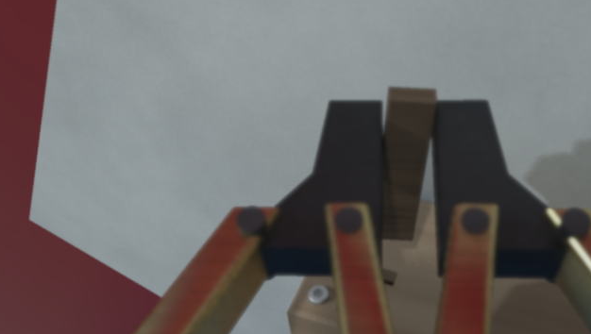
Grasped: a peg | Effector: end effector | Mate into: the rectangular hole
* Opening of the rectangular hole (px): [377, 273]
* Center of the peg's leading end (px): [393, 233]
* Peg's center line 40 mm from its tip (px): [411, 99]
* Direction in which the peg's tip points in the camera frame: [-0.04, 0.68, 0.73]
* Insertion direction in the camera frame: [0.04, 0.73, 0.69]
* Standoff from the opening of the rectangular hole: 13.4 mm
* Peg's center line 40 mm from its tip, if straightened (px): [393, 90]
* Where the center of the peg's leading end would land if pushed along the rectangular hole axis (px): [393, 269]
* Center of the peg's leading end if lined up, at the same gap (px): [376, 237]
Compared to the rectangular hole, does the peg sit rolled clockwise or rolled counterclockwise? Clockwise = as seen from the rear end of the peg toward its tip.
Counterclockwise
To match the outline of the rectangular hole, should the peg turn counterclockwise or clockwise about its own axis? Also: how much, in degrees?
Clockwise, 18 degrees
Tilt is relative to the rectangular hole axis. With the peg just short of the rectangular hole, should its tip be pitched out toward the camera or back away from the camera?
Out toward the camera
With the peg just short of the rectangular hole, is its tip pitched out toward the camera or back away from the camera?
Back away from the camera
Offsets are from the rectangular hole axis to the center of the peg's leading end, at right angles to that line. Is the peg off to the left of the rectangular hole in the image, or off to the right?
It's off to the right.
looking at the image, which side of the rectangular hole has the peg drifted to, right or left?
right
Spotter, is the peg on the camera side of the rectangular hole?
No
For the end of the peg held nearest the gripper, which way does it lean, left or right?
right
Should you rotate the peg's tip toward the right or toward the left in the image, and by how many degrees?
Toward the right, 4°
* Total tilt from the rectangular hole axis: 6 degrees
